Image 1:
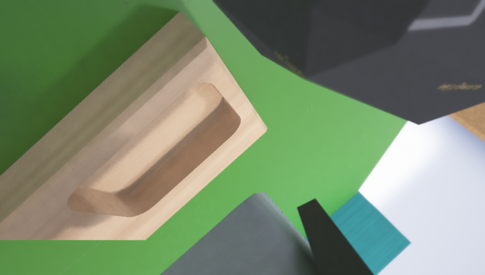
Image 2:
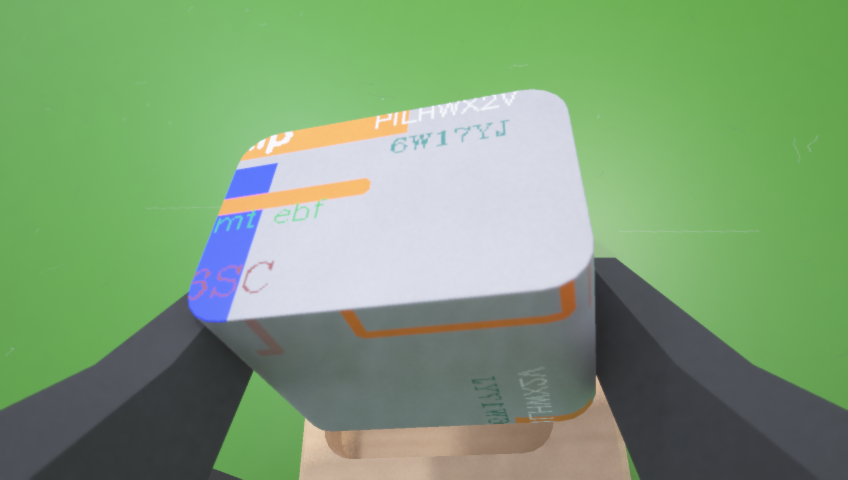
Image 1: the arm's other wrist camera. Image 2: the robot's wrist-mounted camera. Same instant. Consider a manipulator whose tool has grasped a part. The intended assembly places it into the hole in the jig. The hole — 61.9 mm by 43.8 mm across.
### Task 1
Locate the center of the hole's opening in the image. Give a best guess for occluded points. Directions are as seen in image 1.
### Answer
(166, 159)
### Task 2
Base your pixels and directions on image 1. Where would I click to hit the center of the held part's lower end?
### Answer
(191, 253)
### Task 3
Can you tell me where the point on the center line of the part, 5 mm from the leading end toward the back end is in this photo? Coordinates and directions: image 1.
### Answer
(201, 266)
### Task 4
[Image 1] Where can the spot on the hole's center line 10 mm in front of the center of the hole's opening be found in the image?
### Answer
(180, 179)
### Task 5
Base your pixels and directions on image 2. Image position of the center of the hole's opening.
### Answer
(432, 370)
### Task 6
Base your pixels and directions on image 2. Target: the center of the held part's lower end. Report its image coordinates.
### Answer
(443, 331)
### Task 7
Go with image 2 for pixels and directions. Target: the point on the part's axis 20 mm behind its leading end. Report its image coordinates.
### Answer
(420, 279)
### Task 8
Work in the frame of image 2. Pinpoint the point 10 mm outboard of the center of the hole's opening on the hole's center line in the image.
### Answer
(423, 361)
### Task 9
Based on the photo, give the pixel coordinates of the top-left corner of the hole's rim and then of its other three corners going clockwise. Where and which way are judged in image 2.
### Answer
(334, 306), (538, 285), (557, 452), (321, 460)
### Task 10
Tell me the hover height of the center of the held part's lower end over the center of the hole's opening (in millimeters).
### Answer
33
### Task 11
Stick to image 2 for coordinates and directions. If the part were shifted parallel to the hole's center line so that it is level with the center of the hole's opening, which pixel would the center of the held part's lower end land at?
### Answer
(471, 369)
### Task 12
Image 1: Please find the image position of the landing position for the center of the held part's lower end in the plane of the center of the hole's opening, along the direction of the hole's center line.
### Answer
(144, 178)
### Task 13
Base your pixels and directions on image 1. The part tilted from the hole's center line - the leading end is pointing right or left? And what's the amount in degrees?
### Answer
3.6° left
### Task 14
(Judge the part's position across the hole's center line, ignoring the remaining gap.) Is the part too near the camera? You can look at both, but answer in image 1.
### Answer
No
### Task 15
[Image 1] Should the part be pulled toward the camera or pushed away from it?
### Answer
pulled
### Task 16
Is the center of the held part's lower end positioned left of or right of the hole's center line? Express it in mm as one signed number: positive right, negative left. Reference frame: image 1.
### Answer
-10
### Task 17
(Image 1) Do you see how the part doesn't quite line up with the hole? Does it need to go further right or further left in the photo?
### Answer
It needs to go further right.
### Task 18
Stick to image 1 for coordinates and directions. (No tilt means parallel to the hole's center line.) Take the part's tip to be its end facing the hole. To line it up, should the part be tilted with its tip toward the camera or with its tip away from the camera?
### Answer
Tilt it 11.2° with its tip away from the camera.
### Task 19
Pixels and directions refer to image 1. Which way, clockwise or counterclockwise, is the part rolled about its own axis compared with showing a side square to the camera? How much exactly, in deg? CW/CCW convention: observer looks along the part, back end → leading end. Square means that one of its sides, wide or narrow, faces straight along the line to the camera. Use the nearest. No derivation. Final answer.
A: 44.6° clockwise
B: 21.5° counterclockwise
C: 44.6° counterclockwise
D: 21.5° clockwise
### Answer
B
